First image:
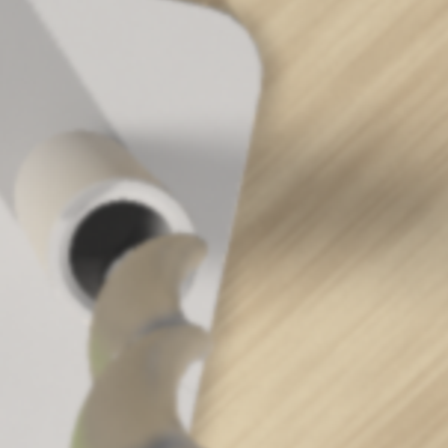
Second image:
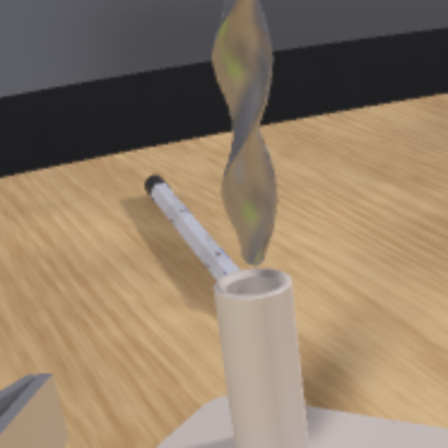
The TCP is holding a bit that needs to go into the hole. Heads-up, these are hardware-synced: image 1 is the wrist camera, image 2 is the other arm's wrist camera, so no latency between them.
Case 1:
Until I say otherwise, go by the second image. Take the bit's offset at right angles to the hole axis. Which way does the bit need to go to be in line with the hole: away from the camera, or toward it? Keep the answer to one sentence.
It needs to go toward the camera.
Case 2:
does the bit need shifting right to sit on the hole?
no
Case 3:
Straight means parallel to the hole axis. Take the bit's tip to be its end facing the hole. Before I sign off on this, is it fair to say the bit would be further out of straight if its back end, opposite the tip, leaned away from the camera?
No
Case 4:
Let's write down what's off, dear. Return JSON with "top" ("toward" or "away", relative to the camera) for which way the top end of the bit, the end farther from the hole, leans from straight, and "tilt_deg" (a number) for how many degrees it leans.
{"top": "toward", "tilt_deg": 11.3}
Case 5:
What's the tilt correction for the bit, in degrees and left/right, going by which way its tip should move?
1.6° right
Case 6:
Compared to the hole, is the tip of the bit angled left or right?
Left.
